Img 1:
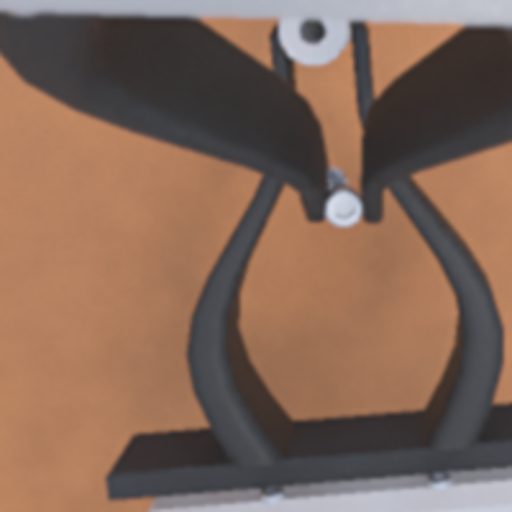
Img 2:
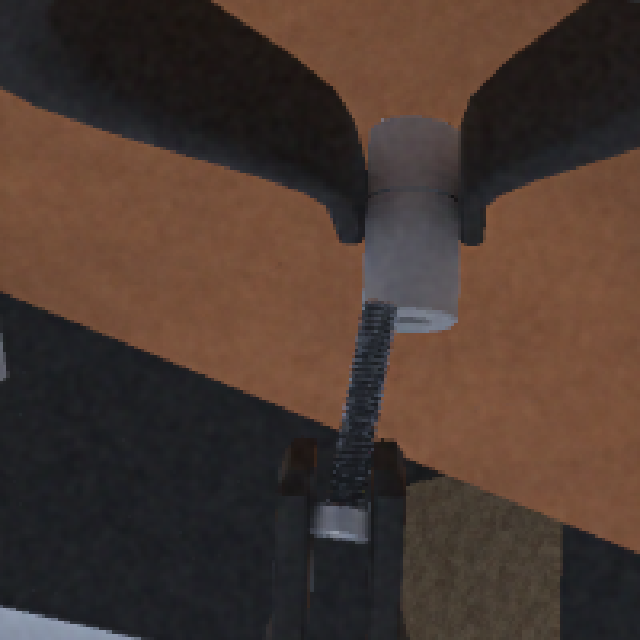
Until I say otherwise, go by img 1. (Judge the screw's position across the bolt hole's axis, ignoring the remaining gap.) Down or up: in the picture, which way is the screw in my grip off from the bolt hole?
down
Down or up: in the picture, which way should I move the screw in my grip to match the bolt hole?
up
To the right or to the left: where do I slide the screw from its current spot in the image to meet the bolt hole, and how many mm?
To the left, 3.5 mm
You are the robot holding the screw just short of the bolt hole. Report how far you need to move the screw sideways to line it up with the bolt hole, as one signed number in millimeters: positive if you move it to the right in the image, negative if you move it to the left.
-3.5 mm
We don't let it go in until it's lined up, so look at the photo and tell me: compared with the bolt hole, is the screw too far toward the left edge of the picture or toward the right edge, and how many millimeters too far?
Toward the right edge, 3.5 mm
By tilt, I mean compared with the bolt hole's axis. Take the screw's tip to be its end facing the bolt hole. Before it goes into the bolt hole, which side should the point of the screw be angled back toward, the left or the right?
It should be angled back toward the right.
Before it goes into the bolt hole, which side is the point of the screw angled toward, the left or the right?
It's angled toward the left.
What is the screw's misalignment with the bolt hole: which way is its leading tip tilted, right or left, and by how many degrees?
Left, 8 degrees
